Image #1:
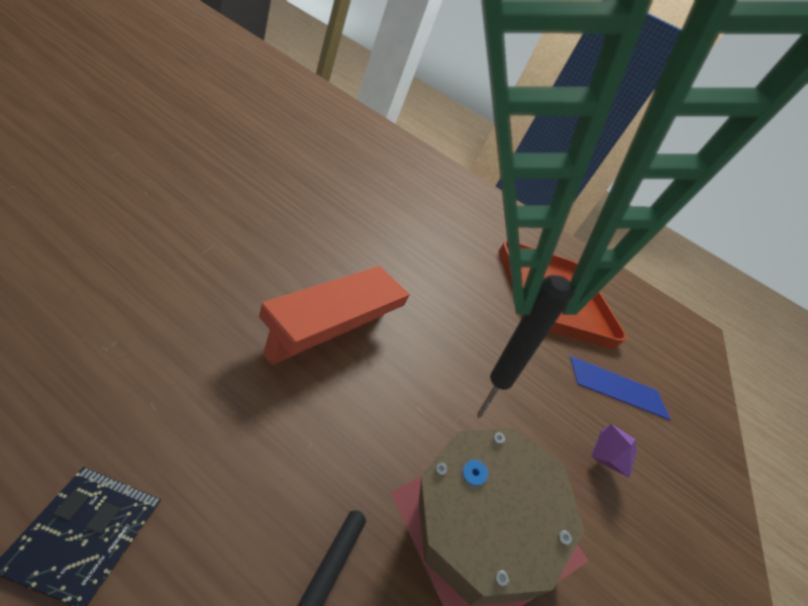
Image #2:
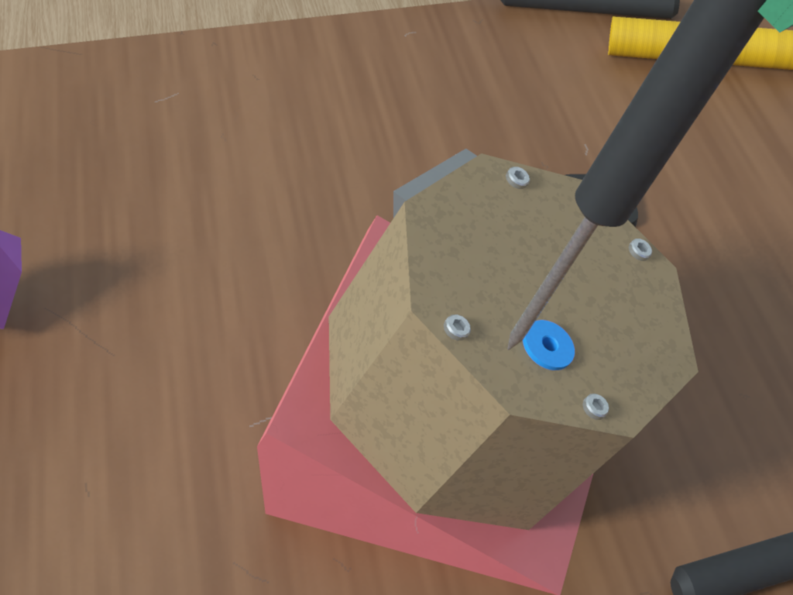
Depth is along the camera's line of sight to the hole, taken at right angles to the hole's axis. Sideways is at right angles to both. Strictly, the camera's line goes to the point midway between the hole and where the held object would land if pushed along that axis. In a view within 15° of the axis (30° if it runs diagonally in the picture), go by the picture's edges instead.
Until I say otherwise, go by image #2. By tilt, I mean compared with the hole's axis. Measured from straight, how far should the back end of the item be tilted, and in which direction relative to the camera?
2°, toward the camera
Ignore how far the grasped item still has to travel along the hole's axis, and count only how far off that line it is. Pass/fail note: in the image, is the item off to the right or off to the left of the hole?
Off to the left
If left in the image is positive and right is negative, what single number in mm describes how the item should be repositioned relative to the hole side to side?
-5.4 mm
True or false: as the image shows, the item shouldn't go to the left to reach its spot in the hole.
True
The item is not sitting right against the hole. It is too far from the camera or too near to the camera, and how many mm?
Too near to the camera, by 21.1 mm.
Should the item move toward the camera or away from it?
away
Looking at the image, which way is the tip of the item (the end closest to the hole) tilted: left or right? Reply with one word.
right
